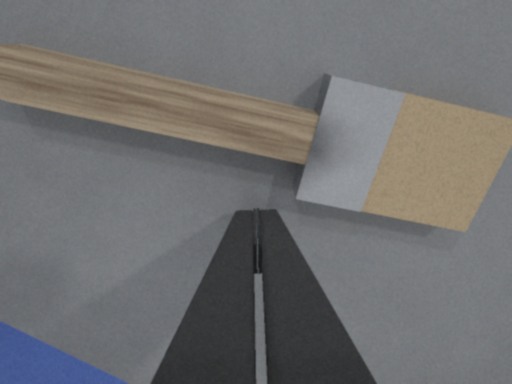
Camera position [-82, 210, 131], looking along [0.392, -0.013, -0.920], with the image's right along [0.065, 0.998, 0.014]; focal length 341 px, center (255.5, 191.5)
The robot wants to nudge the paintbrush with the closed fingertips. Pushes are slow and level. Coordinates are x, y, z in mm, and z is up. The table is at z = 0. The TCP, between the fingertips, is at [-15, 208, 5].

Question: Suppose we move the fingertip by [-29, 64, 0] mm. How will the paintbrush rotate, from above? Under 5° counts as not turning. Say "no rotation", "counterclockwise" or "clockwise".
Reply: counterclockwise
